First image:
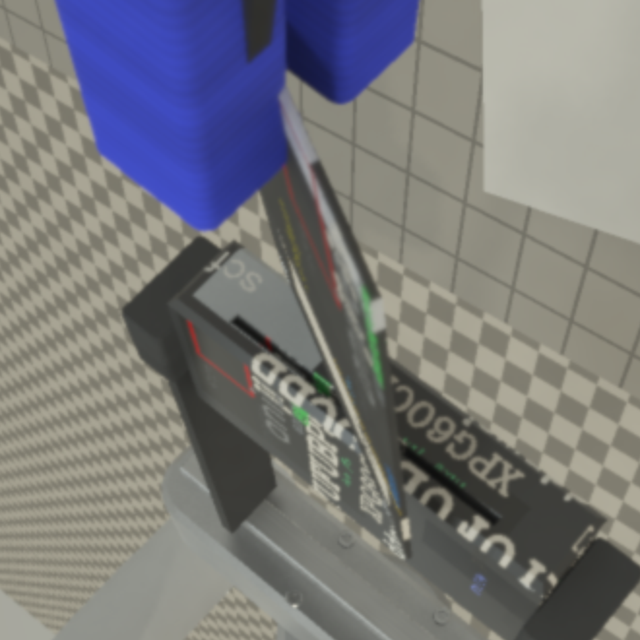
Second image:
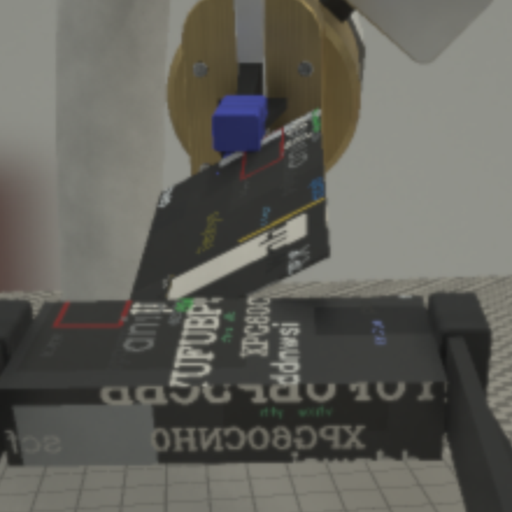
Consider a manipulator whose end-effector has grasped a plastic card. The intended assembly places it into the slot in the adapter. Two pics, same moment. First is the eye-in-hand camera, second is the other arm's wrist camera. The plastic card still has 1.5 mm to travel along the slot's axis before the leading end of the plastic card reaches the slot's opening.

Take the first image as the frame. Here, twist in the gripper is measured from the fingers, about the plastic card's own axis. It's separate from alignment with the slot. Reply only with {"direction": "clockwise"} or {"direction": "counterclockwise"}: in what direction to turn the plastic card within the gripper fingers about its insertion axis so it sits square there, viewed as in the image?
{"direction": "counterclockwise"}
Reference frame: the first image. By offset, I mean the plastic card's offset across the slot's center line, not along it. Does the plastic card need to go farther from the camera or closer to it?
Closer to the camera, by 1.3 mm.
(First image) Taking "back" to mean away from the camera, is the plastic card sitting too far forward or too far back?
too far back
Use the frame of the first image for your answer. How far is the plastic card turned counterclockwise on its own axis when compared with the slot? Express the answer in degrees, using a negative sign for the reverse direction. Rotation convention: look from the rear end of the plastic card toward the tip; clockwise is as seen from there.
-28.0
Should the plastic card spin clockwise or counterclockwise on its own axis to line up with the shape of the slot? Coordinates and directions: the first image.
counterclockwise
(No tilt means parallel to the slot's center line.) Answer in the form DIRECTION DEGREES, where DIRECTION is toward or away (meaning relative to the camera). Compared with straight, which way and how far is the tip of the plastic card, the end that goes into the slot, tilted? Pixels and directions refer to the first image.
away 4.6
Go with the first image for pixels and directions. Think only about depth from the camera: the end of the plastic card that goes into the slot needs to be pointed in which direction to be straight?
Toward the camera
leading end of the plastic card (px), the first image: [343, 404]
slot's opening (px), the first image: [360, 415]
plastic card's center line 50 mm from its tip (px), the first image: [303, 242]
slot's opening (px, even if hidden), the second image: [230, 315]
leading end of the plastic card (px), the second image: [217, 310]
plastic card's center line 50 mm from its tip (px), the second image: [231, 206]
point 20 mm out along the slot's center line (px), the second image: [236, 277]
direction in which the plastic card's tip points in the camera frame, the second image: [0.01, 0.54, -0.84]
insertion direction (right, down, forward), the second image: [0.01, 0.45, -0.90]
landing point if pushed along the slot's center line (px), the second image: [216, 313]
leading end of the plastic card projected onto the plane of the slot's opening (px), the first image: [344, 408]
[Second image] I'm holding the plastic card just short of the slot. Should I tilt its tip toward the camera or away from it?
Toward the camera.
